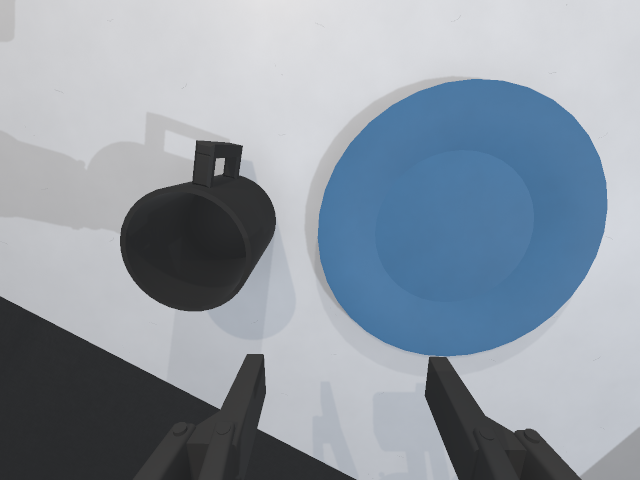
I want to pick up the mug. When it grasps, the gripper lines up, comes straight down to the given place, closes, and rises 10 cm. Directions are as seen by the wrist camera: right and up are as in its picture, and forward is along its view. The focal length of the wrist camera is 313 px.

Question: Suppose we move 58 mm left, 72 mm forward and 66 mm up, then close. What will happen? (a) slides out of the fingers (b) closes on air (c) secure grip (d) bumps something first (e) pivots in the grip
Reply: c

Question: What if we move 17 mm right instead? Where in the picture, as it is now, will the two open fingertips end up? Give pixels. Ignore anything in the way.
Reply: [299, 374] and [461, 376]

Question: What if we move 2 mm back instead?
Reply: [264, 376] and [428, 379]

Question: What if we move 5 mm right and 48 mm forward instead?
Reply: [285, 342] and [408, 344]

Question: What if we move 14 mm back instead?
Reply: [259, 388] and [437, 391]

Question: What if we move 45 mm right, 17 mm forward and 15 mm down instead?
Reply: [352, 387] and [498, 390]

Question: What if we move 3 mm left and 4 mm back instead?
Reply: [256, 377] and [422, 380]

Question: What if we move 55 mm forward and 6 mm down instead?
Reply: [279, 348] and [398, 350]
